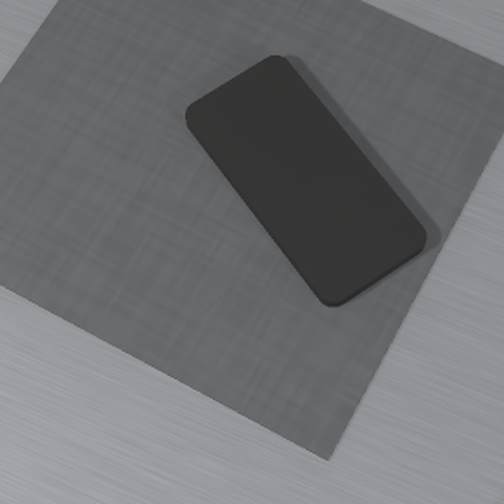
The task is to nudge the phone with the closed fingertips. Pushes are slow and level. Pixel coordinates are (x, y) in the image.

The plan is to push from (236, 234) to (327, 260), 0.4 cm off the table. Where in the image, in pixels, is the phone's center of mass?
(303, 177)

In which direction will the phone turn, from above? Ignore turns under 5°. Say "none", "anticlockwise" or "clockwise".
anticlockwise
